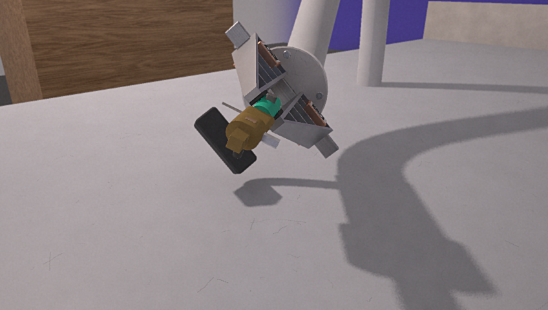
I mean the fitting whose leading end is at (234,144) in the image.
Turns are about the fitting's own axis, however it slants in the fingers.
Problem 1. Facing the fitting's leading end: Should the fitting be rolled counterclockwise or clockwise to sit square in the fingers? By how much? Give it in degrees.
Clockwise, 26°
